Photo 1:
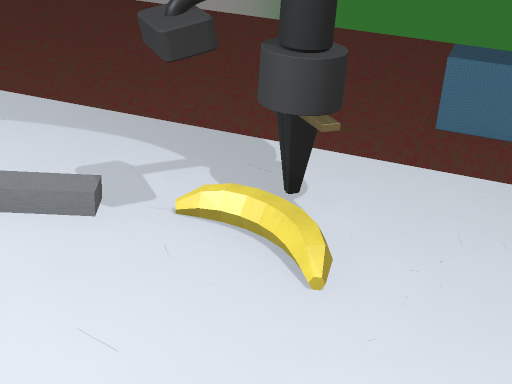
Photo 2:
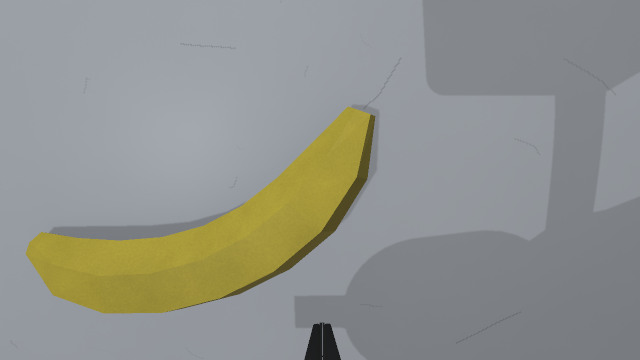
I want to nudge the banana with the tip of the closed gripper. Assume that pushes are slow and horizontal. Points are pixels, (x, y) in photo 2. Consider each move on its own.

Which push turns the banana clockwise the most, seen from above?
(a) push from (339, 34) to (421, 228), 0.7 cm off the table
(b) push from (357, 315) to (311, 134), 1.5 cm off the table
(a)
